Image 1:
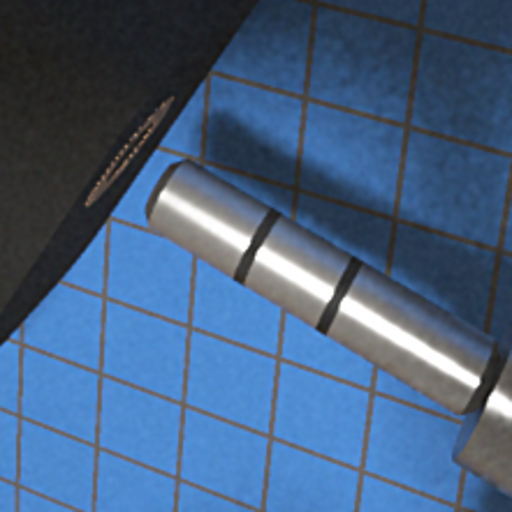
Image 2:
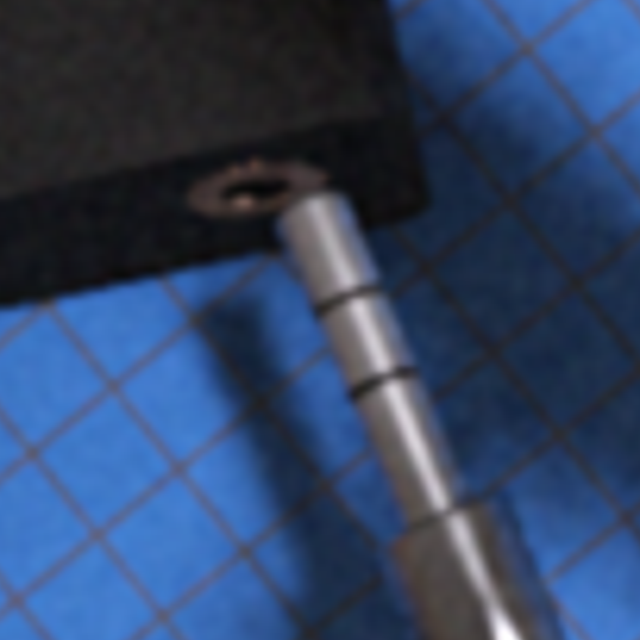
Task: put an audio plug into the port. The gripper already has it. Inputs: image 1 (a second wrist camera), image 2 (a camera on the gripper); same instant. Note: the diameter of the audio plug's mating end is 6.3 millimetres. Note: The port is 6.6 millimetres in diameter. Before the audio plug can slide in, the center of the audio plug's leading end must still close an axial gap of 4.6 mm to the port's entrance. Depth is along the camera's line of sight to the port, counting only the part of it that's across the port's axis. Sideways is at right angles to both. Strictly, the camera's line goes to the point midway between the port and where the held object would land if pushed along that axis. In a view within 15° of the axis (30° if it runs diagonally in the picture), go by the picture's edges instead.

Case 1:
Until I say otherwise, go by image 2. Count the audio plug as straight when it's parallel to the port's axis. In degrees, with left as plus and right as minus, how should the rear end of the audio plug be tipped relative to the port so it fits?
+11°

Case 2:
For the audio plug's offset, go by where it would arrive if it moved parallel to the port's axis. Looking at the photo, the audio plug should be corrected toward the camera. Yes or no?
No

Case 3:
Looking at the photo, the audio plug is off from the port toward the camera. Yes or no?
Yes

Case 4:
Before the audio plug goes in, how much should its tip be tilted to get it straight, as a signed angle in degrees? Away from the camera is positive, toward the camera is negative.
-2°

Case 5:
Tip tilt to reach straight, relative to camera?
2° toward the camera.
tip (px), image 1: (159, 187)
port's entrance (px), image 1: (130, 150)
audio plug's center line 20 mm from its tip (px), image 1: (373, 315)
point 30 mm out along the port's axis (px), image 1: (398, 370)
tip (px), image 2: (306, 203)
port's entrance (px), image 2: (255, 189)
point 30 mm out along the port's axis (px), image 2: (325, 516)
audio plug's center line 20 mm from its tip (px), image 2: (397, 420)
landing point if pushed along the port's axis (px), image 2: (295, 151)
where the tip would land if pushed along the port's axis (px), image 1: (117, 152)
